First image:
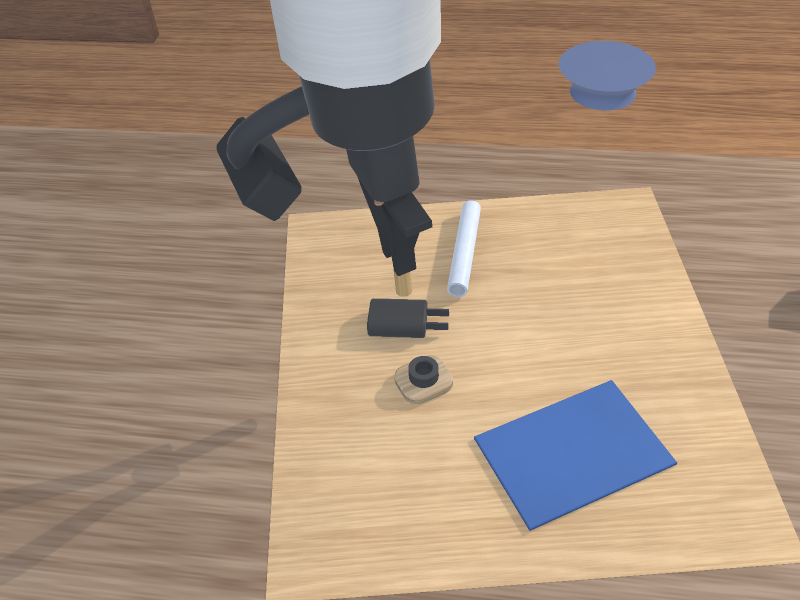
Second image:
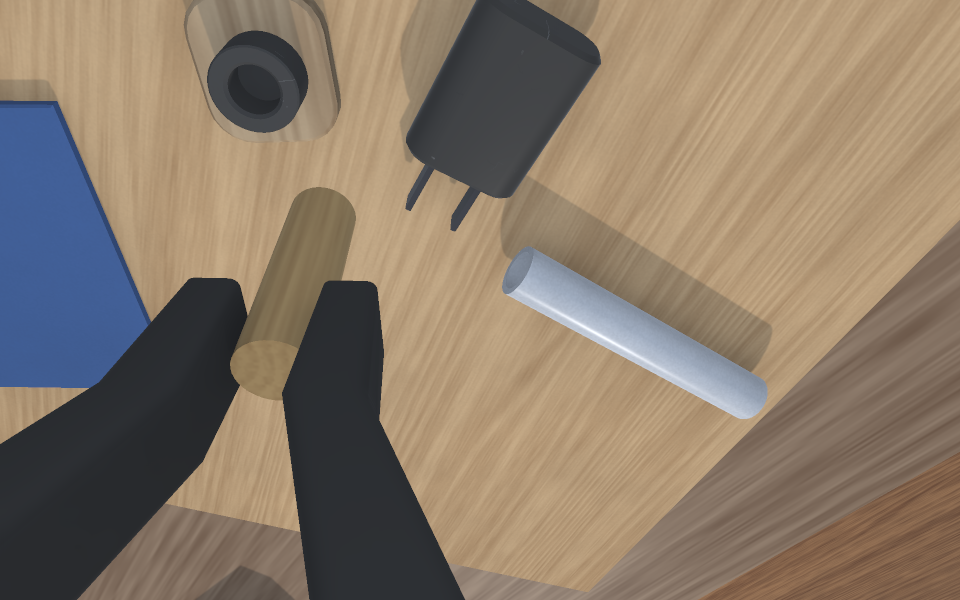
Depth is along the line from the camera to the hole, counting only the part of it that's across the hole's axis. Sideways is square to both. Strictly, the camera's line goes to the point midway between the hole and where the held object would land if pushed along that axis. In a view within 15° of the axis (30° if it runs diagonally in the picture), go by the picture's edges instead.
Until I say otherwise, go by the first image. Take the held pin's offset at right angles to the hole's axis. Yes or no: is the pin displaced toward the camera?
No

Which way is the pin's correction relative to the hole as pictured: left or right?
Right
